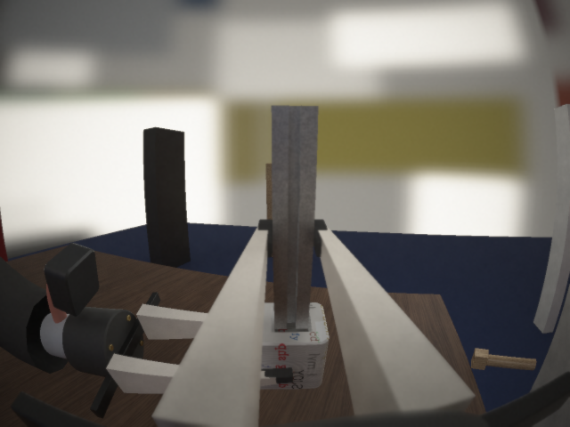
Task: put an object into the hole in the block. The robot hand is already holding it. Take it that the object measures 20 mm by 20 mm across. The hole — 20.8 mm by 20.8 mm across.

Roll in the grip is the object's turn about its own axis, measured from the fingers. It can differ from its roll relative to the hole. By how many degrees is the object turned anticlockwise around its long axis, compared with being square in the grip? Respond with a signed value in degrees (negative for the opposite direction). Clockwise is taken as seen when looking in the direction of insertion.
0
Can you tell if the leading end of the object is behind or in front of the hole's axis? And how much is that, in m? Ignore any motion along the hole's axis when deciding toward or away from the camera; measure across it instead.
in front, 0.0018 m
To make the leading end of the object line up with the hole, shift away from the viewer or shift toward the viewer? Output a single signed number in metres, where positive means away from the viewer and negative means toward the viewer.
0.0018
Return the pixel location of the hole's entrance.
(290, 318)
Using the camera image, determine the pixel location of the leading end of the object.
(290, 317)
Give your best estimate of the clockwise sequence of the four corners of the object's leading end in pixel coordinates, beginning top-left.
(274, 307), (305, 307), (307, 328), (274, 329)
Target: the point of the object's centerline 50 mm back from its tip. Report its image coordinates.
(292, 248)
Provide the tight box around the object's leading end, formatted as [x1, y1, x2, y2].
[274, 307, 307, 329]
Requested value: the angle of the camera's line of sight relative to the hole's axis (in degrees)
47°
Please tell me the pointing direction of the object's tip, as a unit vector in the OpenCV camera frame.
[0.00, 0.93, 0.36]
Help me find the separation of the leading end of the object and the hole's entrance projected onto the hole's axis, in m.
0.0021 m
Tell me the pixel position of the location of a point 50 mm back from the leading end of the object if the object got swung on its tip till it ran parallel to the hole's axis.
(292, 248)
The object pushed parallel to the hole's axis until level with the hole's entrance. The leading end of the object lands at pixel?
(290, 320)
